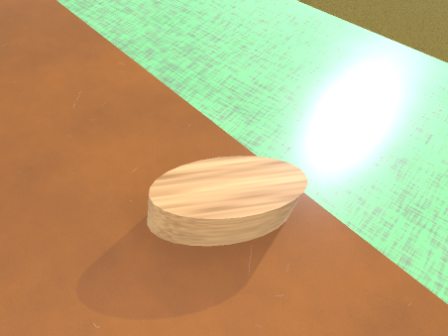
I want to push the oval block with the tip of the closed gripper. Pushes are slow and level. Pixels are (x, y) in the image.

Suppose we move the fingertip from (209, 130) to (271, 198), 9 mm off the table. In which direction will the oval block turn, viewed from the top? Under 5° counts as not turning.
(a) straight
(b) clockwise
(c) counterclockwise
b
